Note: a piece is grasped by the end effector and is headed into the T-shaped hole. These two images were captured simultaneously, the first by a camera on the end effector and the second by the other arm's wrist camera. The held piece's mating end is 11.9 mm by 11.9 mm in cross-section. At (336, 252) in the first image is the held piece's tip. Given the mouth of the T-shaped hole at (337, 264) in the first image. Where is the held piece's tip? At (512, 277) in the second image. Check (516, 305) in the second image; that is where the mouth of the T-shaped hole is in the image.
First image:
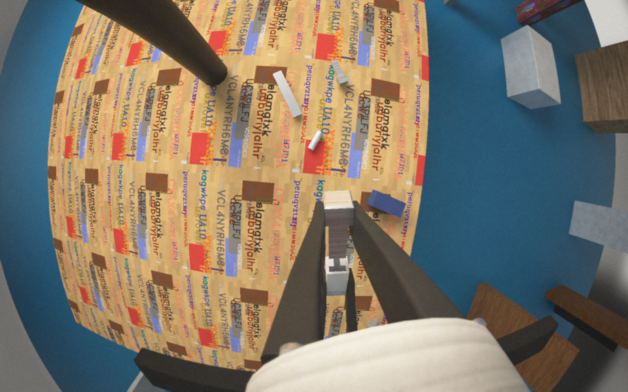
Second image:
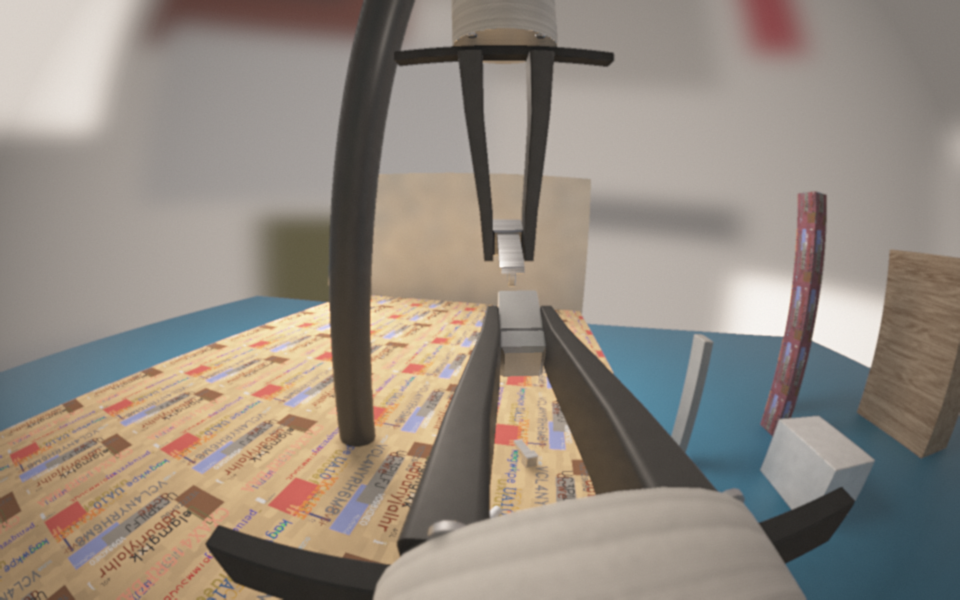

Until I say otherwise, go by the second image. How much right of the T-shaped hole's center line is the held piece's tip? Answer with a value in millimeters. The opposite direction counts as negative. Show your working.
Leading end at (512, 277), T-shaped hole at (516, 305)
Gap along the axis ≈ 18.5 mm
Pushed straight in, it lands at (514, 300)
Its miss has a component of 1.8 px left
Scale that way ≈ 2.19 px/mm
Offset = 1.8 / 2.19 = 0.8 mm
Final answer: -0.8

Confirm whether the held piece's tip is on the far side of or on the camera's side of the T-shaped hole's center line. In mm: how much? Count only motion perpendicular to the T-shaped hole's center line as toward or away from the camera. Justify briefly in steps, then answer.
The second image: leading end at (512, 277), T-shaped hole at (516, 305)
The first image: leading end at (336, 252), T-shaped hole at (337, 264)
Let g be the gap along the axis, d the offset away from the second image's camera, and s the offset to the right in the second image
s ≈ -0.8 mm
In the second image it looks 14.3 mm out along the axis: 0.64 g - 0.77 d = 14.3
In the first image it looks 8.7 mm out along the axis: 0.61 g + 0.8 d + 0.01 s = 8.7
Solving: g = 18.5 mm, d = -3.2 mm
Final answer: 3.2 mm to the camera's side

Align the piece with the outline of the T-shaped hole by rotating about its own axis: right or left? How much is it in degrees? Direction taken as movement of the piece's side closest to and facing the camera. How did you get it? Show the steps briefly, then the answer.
Across its leading end, its midline runs from (501, 277) to (523, 277)
Matched to the T-shaped hole, that would run from (501, 277) to (523, 277)
So it's rolled about 0°
Final answer: 0 degrees
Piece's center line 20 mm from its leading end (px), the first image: (337, 233)
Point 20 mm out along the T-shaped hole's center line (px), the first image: (338, 248)
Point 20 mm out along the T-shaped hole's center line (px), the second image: (514, 280)
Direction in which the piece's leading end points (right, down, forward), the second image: [0.00, 0.62, -0.78]
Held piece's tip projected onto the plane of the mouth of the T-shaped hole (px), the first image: (335, 267)
